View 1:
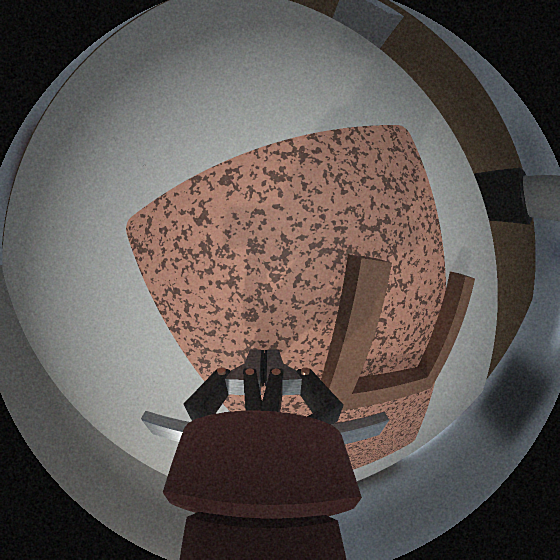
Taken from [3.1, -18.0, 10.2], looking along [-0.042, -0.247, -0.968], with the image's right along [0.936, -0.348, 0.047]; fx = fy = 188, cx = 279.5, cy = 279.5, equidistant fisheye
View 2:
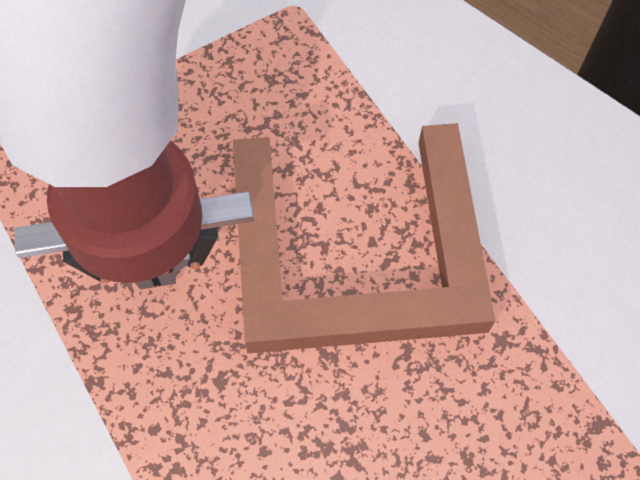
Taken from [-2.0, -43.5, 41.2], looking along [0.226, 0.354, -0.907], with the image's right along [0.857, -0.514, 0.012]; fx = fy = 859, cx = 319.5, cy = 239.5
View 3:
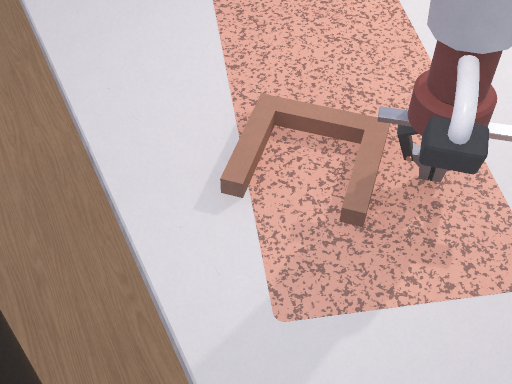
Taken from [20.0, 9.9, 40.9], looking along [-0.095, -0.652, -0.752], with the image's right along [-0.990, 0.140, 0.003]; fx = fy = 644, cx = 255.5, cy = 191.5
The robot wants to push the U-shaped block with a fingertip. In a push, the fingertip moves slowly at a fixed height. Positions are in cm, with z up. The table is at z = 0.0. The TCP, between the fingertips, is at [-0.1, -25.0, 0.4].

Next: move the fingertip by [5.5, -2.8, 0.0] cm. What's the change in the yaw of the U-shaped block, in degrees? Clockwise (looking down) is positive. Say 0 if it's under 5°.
0

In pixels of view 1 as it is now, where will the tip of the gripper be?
[353, 358]

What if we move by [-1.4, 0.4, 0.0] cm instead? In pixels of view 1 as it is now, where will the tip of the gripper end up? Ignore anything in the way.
[242, 358]

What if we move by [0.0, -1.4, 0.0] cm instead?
[272, 372]
